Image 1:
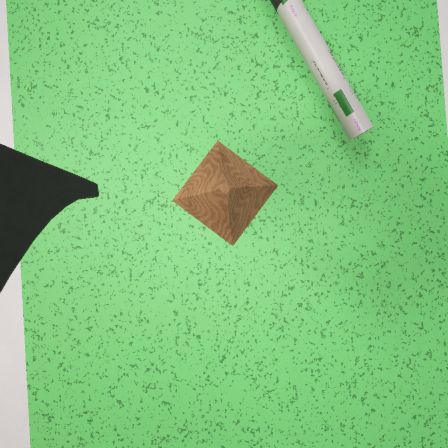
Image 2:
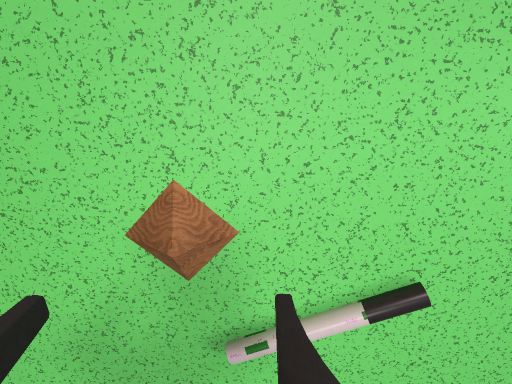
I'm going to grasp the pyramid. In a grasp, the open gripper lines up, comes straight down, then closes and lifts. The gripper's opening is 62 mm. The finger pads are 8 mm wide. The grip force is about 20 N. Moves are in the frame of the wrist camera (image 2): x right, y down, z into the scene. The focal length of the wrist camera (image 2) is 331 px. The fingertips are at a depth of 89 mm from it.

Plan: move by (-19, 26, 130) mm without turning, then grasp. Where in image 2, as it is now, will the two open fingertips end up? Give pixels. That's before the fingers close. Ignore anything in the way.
(142, 278) and (235, 277)

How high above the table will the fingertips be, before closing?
4 mm

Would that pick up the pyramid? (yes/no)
no
